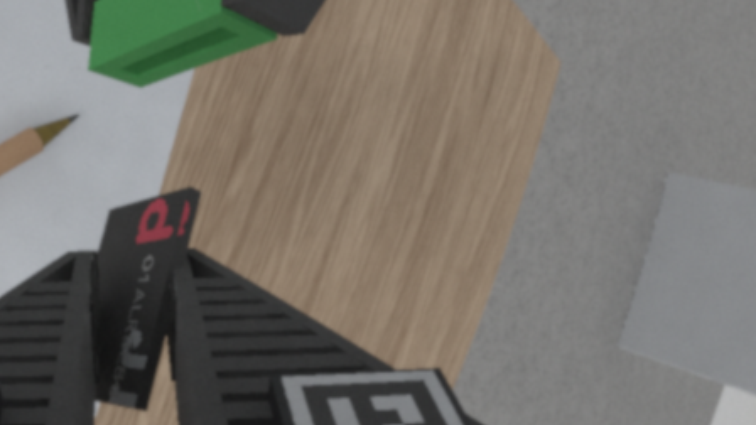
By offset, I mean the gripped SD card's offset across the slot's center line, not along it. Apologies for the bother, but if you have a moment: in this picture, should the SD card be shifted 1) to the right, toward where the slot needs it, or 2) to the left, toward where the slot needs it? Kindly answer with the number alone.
1
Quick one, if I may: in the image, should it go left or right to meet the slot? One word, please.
right
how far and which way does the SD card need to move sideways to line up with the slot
2.1 mm right
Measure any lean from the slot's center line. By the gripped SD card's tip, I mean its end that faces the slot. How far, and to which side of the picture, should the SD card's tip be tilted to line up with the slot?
10° to the left
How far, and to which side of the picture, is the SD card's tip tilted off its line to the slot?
10° to the right
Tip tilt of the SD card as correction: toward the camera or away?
As correction, the tip should be tilted 6° toward the camera.
